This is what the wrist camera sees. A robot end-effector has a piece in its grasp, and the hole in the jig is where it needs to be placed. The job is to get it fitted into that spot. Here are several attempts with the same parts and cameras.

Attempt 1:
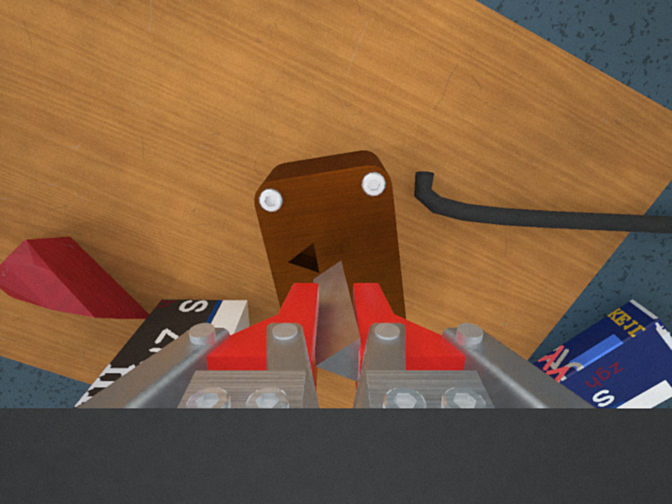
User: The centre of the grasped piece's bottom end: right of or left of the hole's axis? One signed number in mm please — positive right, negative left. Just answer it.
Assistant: 8
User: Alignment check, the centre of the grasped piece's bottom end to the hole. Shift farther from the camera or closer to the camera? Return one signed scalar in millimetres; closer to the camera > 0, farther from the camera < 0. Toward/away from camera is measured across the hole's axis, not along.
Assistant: 0
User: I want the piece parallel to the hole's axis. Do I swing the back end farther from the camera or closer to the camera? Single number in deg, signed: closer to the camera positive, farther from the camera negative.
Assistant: -6
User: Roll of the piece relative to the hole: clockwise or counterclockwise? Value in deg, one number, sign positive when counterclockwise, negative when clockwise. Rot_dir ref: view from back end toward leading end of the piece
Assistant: -5
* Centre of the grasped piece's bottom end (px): (332, 277)
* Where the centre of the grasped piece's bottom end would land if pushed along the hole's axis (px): (332, 262)

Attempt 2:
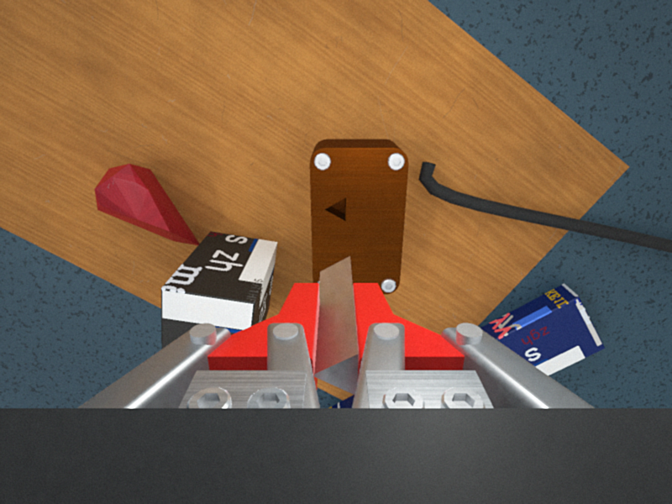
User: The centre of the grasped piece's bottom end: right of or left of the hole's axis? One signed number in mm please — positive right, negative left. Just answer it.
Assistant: 0
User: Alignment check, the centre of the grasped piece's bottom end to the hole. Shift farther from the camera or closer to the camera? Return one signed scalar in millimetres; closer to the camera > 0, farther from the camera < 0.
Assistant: 0
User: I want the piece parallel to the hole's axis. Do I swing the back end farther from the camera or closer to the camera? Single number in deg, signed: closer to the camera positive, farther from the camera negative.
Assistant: 0
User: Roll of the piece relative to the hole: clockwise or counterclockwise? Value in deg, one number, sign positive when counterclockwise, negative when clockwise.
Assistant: 0
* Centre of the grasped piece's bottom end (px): (340, 271)
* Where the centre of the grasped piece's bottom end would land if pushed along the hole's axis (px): (338, 209)

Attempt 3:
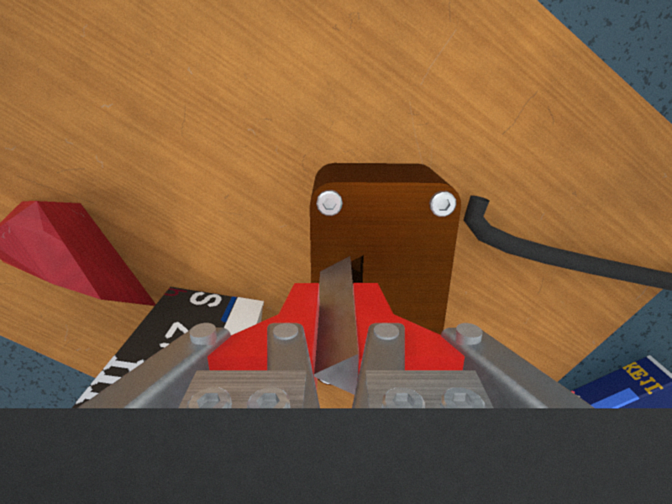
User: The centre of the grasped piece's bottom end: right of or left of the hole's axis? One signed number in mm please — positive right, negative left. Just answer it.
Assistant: -4
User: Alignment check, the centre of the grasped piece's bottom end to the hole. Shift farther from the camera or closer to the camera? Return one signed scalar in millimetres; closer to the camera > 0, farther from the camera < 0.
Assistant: 0
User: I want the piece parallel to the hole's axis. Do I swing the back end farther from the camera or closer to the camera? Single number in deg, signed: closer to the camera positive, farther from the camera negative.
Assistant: 0
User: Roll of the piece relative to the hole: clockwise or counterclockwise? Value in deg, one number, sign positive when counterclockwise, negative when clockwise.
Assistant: 1
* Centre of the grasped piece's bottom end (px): (340, 271)
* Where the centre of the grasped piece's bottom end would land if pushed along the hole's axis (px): (340, 271)

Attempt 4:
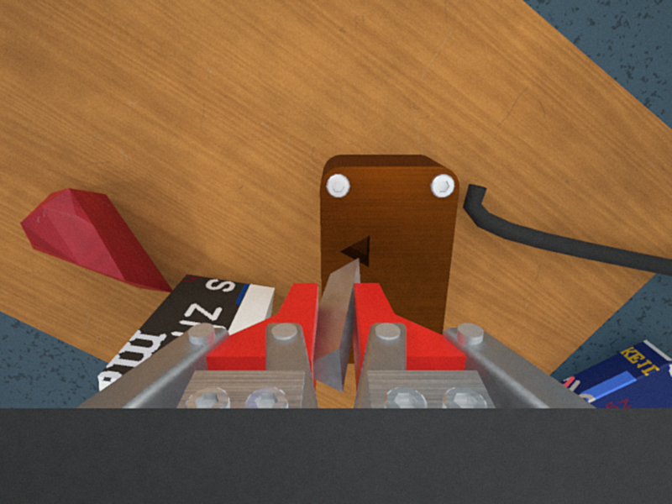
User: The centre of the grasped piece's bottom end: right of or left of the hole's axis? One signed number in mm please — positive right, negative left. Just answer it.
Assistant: -4
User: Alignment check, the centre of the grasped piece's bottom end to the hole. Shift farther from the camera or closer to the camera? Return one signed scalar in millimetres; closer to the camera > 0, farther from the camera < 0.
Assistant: 3
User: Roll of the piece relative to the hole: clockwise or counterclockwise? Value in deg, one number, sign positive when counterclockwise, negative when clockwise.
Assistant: 4
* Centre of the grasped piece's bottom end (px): (349, 273)
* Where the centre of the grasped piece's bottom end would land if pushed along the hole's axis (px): (348, 260)

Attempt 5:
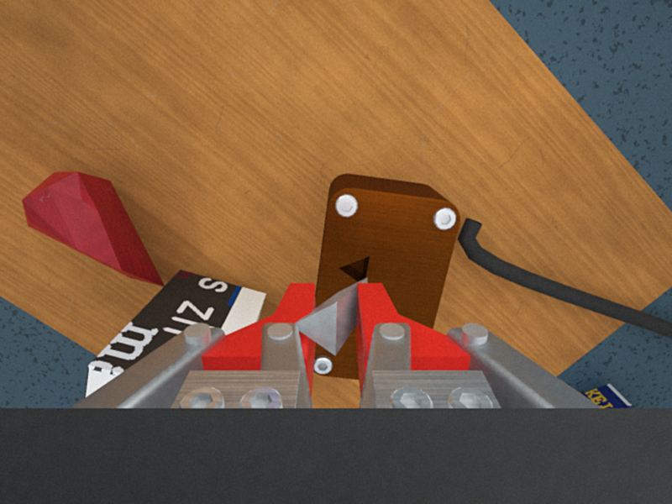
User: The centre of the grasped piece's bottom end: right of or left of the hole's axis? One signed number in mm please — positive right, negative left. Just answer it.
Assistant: -1
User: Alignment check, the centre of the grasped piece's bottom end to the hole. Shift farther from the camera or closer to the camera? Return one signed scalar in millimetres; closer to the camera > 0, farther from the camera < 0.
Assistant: 2
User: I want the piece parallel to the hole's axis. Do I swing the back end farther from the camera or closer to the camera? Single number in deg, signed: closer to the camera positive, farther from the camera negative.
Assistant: -19
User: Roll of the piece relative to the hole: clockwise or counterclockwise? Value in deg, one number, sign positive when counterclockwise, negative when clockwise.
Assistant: 8
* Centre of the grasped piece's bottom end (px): (357, 293)
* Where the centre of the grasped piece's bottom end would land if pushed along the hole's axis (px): (355, 276)

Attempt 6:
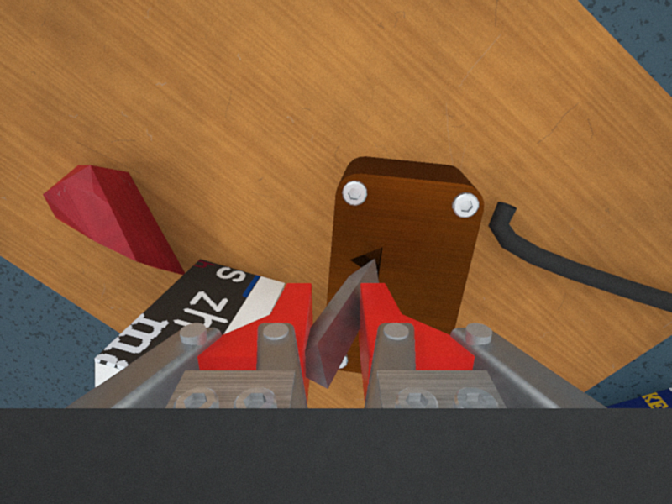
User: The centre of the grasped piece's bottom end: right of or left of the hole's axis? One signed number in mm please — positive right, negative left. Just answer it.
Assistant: 0
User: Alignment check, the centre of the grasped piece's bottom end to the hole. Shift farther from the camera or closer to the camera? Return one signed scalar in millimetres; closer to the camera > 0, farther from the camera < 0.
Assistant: 2
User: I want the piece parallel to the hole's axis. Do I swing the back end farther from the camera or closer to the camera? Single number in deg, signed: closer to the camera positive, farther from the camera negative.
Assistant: -2
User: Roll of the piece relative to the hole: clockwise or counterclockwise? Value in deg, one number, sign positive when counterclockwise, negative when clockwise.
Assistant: 16
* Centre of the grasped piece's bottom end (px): (367, 275)
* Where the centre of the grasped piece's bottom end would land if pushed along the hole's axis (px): (368, 266)

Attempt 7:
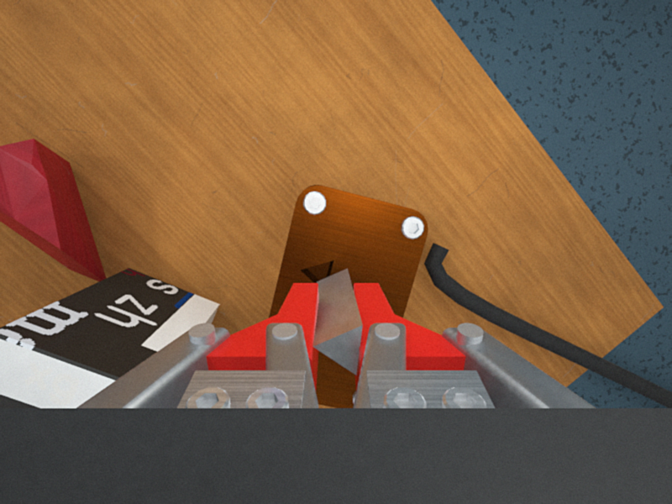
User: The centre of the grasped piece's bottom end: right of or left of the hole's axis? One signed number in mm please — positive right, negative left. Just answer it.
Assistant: 5
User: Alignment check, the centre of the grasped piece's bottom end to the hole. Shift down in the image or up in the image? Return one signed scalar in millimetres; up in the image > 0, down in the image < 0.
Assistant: 2
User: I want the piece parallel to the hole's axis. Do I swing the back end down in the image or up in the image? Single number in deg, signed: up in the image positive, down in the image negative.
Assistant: 1
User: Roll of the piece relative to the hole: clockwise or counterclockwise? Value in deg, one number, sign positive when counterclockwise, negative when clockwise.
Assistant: 8
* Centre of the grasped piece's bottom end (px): (335, 283)
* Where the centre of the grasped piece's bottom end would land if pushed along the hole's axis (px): (334, 279)
